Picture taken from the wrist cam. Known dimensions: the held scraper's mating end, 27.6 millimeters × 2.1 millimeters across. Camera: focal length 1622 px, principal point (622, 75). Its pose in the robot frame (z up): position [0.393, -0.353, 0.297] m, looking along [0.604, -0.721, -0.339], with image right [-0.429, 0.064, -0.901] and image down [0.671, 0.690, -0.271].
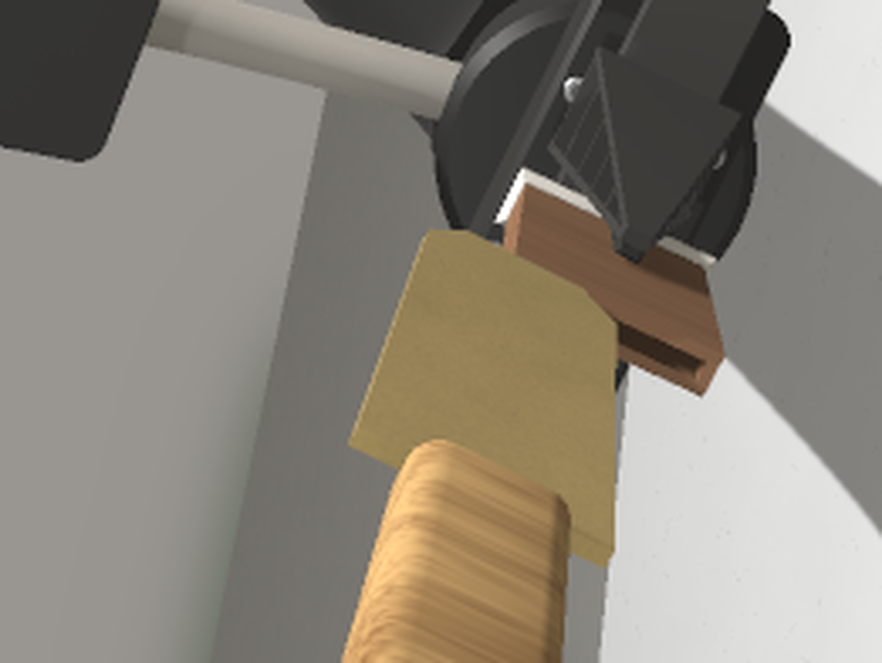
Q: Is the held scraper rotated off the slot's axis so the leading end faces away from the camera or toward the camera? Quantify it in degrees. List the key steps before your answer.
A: Leading end at (522, 262)
50 mm back along its center line: (495, 421)
If it were straight, that would be at (504, 402)
The difference has a component of 20.0 px away from the camera
At about 8.94 px/mm, that's 20.0 / 8.94 = 2.2 mm
Its tail end leans asin(2.2 / 50) = 3° that way, so its leading end points toward the camera
Answer: Toward, 3°

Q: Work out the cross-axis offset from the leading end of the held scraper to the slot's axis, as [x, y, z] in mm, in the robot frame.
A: [2.7, 5.9, -14.0]

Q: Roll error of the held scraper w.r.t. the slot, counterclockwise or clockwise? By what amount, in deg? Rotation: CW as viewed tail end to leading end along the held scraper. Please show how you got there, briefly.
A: Across its leading end, its midline runs from (465, 233) to (579, 290)
Matched to the slot, that would run from (464, 235) to (580, 289)
So it's rolled about 2° clockwise
Answer: Clockwise, 2°

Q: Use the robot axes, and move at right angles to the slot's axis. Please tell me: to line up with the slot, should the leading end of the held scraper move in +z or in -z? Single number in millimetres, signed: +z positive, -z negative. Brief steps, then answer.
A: Move right ≈ 12.2 mm, along [-0.38, 0.07, -0.92]
Move away from the camera ≈ 9.3 mm, along [0.79, 0.54, -0.29]
z: 12.2 × -0.92 + 9.3 × -0.29 = -13.9 mm
Answer: -13.9

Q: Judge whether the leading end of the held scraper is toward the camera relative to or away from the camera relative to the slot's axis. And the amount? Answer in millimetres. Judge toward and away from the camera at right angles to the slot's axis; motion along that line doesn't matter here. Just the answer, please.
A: Toward, 9.3 mm

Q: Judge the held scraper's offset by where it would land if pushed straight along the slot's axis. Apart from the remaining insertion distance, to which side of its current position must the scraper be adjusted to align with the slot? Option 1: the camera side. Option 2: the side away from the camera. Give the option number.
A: 2

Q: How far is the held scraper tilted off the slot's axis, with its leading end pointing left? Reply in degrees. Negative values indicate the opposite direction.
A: -1

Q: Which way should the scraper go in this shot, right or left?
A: It should go right.

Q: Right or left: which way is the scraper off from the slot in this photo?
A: It's off to the left.

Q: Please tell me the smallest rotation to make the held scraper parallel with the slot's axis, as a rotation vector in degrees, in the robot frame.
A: [0, -1, 3]

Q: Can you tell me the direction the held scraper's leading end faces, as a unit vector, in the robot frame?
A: [0.44, -0.86, -0.27]
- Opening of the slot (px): (609, 328)
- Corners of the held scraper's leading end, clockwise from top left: (467, 230), (581, 287), (577, 294), (463, 236)
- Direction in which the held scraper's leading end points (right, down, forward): [0.00, -0.23, 0.97]
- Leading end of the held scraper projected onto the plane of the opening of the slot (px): (523, 259)
